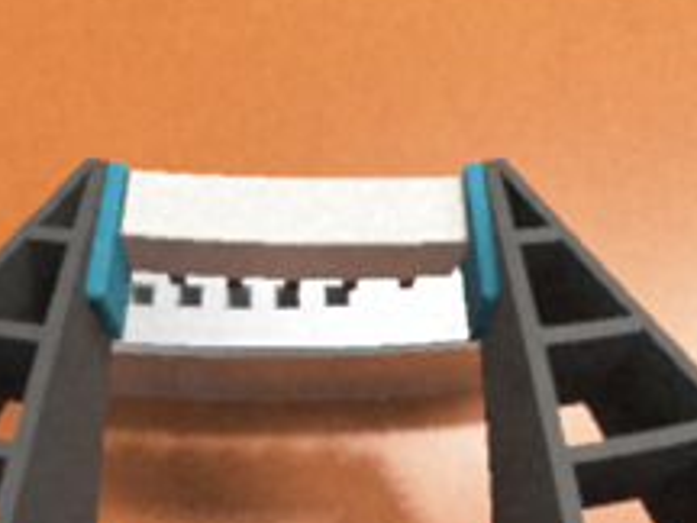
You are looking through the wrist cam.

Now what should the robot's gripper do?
Swing the gripped plug's upper end 4° further from the camera, pivoting on its bottom. Move the gripped plug 8 mm to the left and 7 mm further from the camera. Then push it straight in.
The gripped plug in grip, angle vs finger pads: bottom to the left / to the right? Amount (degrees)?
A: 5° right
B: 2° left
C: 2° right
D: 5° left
B
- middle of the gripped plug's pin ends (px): (292, 283)
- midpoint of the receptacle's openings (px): (238, 296)
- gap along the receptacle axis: 18 mm
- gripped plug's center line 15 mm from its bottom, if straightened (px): (290, 233)
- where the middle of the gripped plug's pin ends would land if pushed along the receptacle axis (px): (294, 331)
